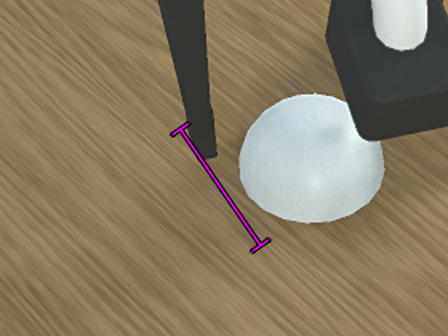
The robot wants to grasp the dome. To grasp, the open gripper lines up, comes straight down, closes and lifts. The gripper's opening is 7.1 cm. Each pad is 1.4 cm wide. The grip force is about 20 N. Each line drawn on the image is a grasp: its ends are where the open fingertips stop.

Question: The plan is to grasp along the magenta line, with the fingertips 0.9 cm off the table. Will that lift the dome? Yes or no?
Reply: No
